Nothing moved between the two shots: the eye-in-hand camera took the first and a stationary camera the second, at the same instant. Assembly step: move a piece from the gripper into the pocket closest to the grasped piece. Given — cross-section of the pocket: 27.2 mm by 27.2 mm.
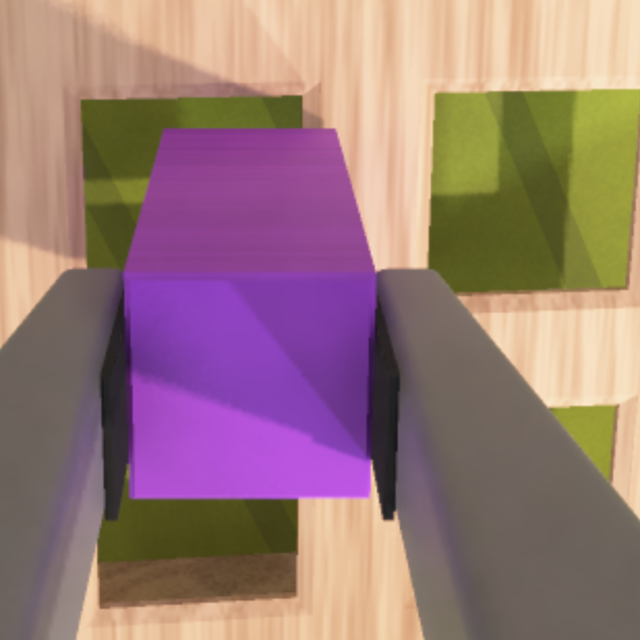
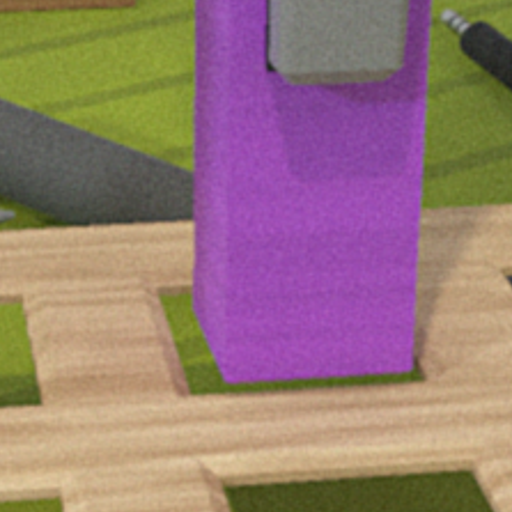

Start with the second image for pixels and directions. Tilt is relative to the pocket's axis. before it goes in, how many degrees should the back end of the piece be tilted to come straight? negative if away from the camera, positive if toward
+5°

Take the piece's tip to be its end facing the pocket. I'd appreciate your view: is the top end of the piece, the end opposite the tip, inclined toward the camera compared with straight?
No

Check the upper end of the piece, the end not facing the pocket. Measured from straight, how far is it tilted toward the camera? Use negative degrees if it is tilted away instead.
-5°

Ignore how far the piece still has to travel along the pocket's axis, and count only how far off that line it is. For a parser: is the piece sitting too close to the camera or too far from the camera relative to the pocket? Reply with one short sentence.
It is too close to the camera.

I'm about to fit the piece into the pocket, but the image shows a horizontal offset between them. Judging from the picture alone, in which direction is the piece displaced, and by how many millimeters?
Right, 1.4 mm.

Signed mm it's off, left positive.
-1.4 mm
